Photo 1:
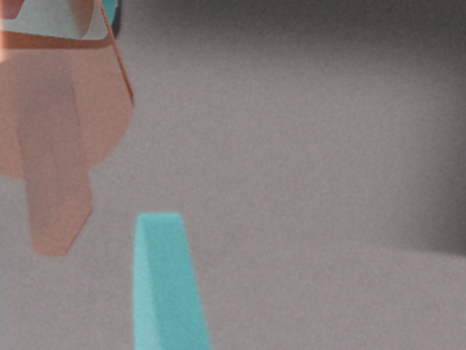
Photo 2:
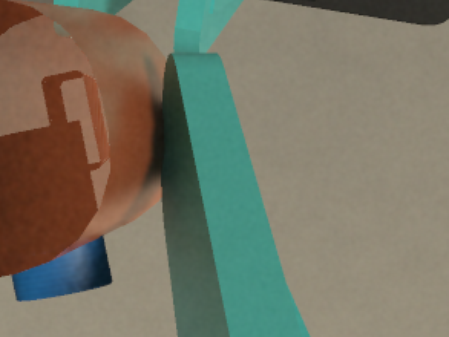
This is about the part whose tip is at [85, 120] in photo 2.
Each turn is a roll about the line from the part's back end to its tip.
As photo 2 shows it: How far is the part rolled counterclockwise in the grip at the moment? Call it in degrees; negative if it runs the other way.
+11
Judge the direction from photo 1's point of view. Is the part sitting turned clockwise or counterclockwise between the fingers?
clockwise
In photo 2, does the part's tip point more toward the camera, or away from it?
away
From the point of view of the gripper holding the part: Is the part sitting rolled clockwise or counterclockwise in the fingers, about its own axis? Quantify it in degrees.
11 degrees counterclockwise
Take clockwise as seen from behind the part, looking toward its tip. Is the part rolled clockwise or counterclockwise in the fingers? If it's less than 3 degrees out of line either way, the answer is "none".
counterclockwise
